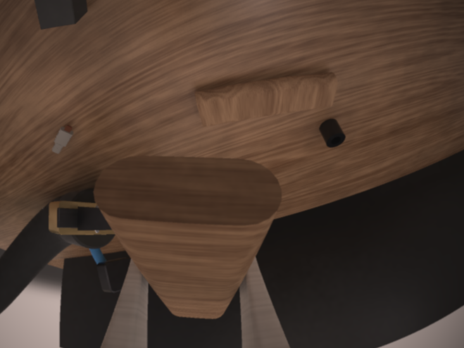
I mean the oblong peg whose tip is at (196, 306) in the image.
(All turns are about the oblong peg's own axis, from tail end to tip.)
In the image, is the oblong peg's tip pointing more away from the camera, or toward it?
away
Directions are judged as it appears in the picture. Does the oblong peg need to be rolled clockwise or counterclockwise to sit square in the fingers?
counterclockwise
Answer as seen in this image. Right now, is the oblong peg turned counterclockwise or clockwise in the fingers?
clockwise
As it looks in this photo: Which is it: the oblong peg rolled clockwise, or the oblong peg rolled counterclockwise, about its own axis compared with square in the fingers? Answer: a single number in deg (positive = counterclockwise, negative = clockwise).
-5
